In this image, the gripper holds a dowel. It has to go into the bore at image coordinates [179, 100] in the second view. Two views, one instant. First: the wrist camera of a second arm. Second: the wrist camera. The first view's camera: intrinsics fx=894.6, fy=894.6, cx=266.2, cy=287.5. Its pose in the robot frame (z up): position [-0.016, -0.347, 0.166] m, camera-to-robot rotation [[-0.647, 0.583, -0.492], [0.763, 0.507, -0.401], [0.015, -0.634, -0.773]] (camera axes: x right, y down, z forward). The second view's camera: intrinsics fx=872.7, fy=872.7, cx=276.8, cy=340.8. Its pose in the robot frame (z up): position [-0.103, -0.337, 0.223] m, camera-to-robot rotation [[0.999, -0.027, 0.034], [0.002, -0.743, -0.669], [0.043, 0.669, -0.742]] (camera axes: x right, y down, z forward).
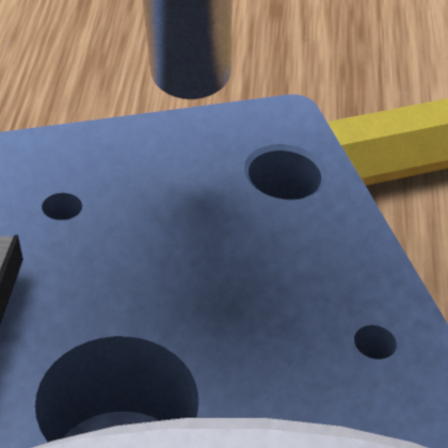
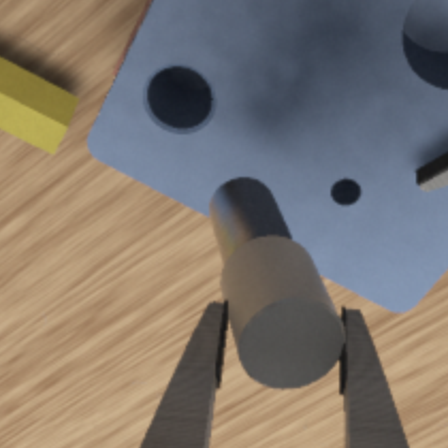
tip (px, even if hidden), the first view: (191, 73)
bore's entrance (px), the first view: (285, 171)
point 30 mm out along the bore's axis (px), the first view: (307, 37)
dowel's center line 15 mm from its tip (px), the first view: (188, 8)
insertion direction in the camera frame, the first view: [-0.11, 0.66, 0.75]
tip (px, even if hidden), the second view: (241, 205)
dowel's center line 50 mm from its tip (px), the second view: (288, 334)
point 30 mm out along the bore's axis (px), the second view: (159, 165)
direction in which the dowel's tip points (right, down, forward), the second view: [-0.18, -0.54, 0.82]
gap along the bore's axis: 23.0 mm
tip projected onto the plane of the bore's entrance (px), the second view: (248, 153)
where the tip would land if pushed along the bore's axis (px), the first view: (186, 174)

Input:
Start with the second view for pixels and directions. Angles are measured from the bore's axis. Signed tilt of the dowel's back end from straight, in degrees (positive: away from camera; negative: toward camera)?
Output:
-9°

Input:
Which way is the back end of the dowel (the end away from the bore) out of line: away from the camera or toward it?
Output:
Toward it

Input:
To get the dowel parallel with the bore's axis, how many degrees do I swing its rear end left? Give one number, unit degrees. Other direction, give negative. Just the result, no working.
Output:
+11

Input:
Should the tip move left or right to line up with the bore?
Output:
left

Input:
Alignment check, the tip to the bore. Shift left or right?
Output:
left

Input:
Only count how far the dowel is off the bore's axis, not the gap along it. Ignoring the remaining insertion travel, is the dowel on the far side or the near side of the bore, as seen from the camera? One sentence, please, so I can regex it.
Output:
It is on the far side.

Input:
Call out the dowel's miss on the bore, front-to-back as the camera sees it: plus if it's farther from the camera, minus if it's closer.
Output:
+8.6 mm
